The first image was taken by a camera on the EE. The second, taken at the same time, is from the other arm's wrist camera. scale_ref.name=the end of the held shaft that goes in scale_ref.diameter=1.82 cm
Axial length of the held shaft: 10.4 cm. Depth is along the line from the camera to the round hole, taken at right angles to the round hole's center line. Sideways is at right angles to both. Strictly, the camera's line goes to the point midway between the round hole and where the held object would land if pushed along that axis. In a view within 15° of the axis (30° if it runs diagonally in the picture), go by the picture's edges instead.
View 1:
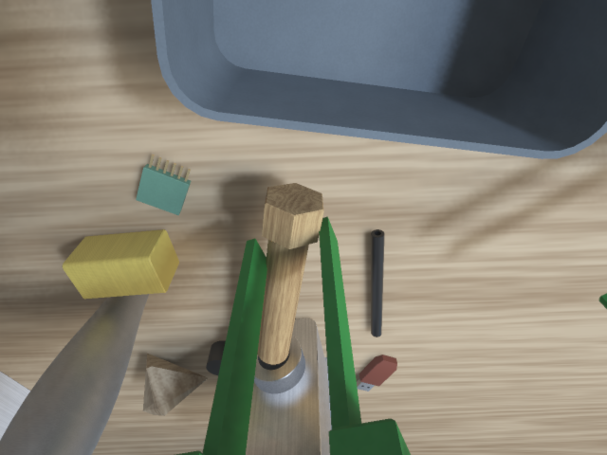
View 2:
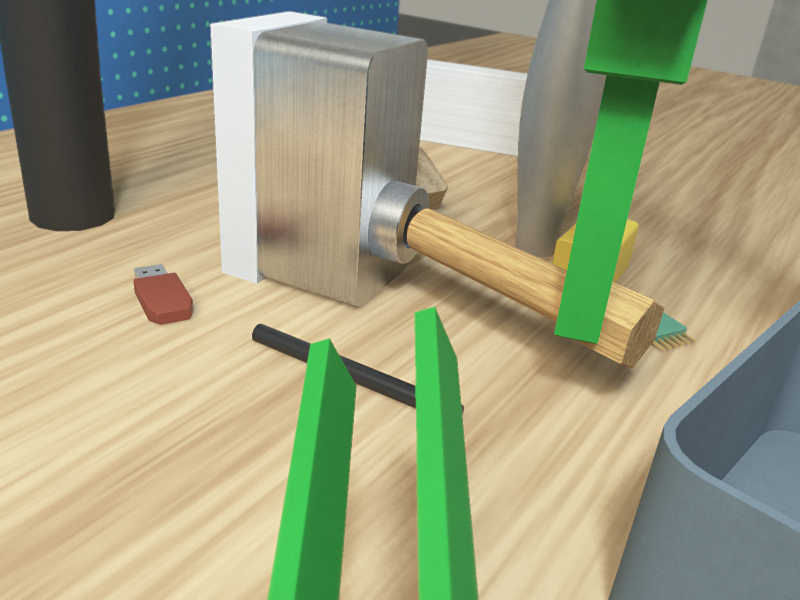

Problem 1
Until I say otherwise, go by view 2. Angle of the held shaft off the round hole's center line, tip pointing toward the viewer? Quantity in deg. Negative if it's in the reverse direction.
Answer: -17

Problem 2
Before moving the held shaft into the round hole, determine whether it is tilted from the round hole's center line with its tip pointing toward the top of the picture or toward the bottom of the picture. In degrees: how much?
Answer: up, 8 degrees
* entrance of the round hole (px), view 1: (273, 354)
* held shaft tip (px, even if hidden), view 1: (272, 352)
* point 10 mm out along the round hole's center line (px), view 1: (269, 344)
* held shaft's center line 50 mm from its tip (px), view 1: (281, 290)
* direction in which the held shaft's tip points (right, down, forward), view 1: [-0.14, 0.82, 0.56]
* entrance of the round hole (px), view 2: (413, 226)
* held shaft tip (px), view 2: (418, 227)
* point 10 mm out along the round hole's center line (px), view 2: (435, 232)
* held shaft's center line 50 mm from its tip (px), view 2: (514, 273)
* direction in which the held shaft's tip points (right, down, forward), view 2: [-0.71, -0.41, 0.57]
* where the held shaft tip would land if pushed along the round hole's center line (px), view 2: (413, 226)
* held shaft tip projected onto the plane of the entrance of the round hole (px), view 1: (273, 354)

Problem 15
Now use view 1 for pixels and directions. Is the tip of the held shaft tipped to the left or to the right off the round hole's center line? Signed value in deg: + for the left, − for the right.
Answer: 17

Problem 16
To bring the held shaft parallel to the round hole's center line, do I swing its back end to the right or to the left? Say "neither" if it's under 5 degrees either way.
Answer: left
